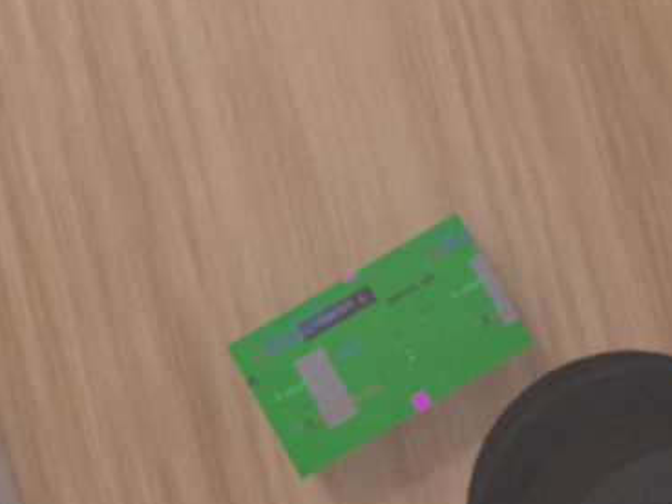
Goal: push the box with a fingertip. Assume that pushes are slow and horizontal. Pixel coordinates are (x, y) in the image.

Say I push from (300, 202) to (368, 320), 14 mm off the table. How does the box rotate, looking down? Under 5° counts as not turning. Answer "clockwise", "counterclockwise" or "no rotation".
no rotation
